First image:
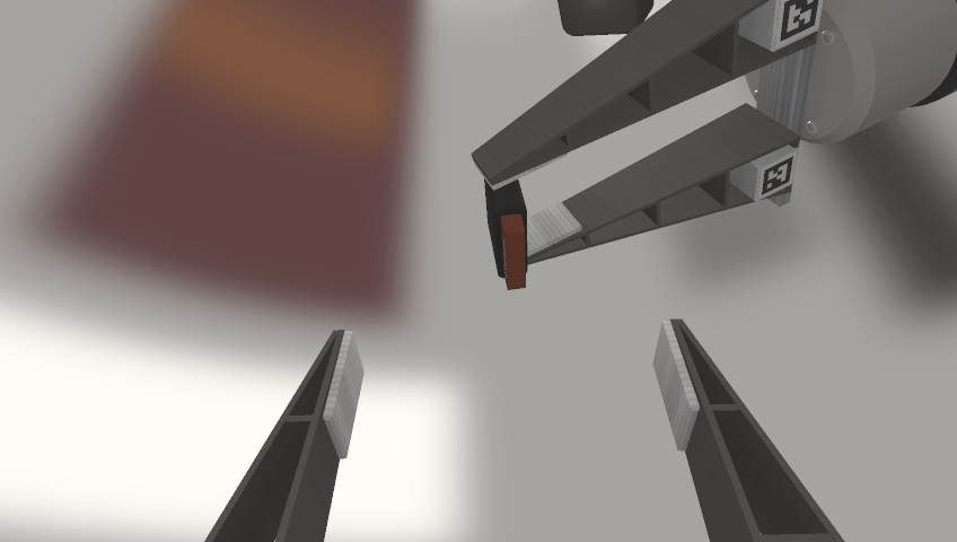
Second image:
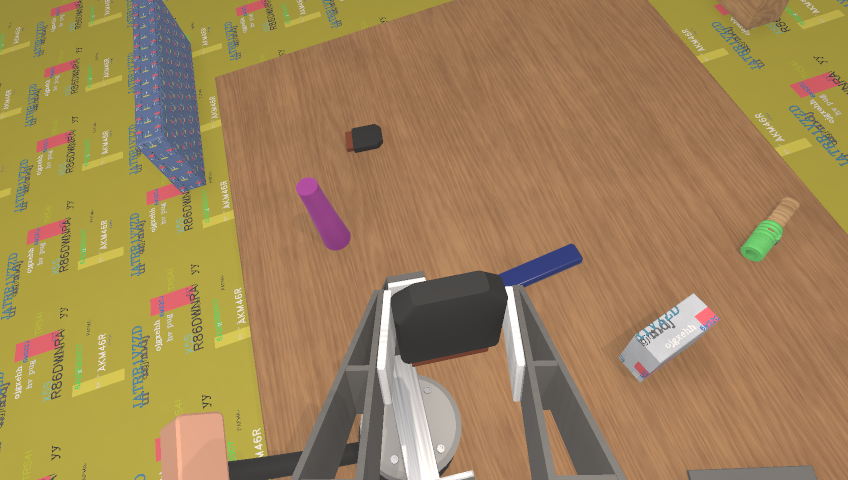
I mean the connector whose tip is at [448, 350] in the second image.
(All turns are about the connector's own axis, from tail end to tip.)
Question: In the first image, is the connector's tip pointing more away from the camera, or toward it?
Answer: Toward
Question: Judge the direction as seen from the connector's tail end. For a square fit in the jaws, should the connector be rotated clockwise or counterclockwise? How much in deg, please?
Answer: Clockwise, 11°
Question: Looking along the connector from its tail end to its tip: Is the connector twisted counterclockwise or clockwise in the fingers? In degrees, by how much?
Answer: Counterclockwise, 11°
